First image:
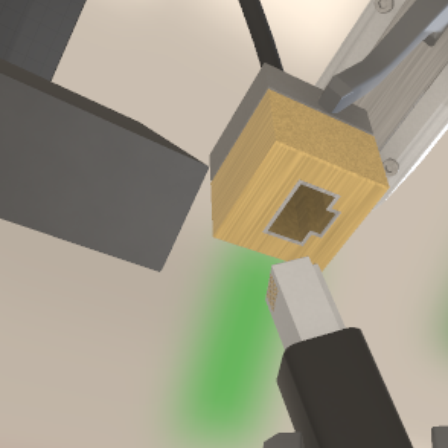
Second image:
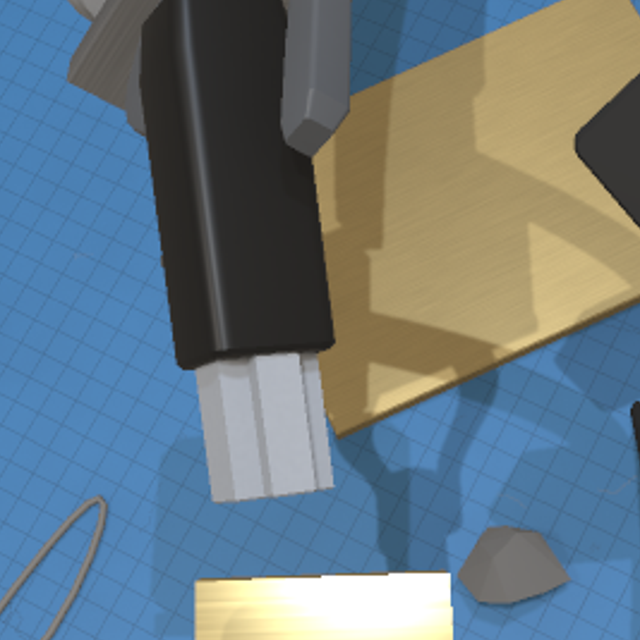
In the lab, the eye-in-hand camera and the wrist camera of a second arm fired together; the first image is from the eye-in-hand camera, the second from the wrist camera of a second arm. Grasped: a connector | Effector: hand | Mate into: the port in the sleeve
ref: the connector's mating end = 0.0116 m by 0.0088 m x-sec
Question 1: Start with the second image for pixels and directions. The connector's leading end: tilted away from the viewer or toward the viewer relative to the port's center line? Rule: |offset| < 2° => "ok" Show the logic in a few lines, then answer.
Leading end at (273, 496)
50 mm back along its center line: (213, 32)
If it were straight, that would be at (264, 104)
The difference has a component of 95.6 px toward the viewer
At about 5.76 px/mm, that's 95.6 / 5.76 = 16.6 mm
Its rear end leans asin(16.6 / 50) = 19° that way, so its leading end points away from the viewer
Answer: away
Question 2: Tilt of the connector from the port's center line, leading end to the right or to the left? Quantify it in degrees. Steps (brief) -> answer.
Leading end at (273, 496)
50 mm back along its center line: (213, 32)
If it were straight, that would be at (264, 104)
The difference has a component of 43.5 px to the left
At about 8.81 px/mm, that's 43.5 / 8.81 = 4.9 mm
Its rear end leans asin(4.9 / 50) = 6° that way, so its leading end points to the right
Answer: 6° right
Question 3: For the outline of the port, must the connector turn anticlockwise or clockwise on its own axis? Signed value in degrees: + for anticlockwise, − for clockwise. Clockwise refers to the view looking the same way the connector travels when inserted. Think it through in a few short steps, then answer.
Across its leading end, its midline runs from (224, 503) to (320, 489)
Matched to the port, that would run from (220, 503) to (326, 489)
So it's rolled about 26° anticlockwise
Answer: -26
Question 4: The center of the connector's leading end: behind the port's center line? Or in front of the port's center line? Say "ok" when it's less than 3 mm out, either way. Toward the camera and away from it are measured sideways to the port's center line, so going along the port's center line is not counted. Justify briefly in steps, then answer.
The second image: leading end at (273, 496), port at (323, 600)
The first image: leading end at (285, 277), port at (301, 214)
Let g be the gap along the axis, d the offset away from the second image's camera, and s the offset to the right in the second image
s ≈ -5.0 mm
In the second image it looks 11.5 mm out along the axis: 0.98 g - 0.22 d = 11.5
In the first image it looks -4.4 mm across the axis (right is positive): -0.81 d + 0.59 s = -4.4
Solving: g = 12.1 mm, d = 1.8 mm
Answer: ok
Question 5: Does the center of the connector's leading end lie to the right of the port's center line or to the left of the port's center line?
left
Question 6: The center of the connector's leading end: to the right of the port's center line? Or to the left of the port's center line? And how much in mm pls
5.0 mm left
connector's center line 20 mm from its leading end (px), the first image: (327, 380)
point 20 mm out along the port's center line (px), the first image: (314, 295)
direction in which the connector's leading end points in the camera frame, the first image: [-0.38, -0.82, 0.43]
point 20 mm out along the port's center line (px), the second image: (317, 421)
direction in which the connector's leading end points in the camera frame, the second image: [0.12, 0.99, 0.05]
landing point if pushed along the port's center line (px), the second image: (275, 605)
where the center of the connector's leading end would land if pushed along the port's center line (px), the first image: (279, 229)
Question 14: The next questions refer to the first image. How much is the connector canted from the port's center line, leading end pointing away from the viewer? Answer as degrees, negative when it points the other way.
-16
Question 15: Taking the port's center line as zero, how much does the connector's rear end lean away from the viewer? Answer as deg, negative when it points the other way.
16
